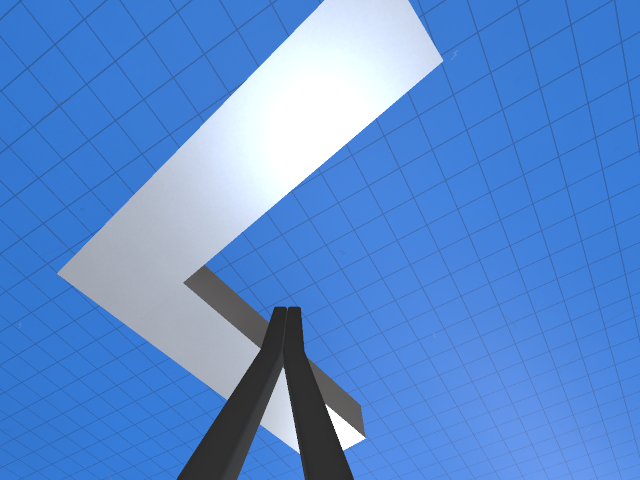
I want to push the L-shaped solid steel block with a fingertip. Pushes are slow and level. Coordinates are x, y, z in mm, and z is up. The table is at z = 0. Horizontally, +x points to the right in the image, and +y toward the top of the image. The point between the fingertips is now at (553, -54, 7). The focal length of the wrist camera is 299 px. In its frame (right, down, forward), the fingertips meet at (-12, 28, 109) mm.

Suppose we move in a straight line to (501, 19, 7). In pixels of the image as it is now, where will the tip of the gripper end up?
(83, 91)

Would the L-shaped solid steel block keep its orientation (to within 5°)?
Yes.

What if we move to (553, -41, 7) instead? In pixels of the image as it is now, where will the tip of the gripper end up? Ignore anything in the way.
(286, 284)

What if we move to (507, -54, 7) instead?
(161, 317)

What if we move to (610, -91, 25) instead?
(446, 431)
